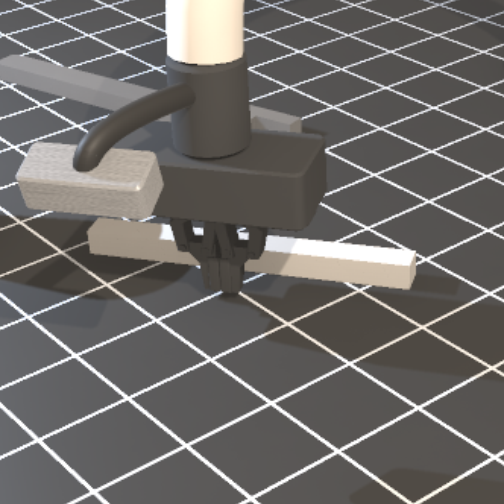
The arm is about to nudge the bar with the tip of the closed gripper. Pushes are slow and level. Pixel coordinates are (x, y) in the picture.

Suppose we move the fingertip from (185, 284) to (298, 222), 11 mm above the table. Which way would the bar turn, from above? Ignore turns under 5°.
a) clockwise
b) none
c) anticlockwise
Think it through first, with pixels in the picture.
In the picture, it goes mostly right.
The center of mass is at (248, 252).
The push's line passes through the center of mass.
Pushing right, through the center of mass, slides it with almost no turn.
Answer: b
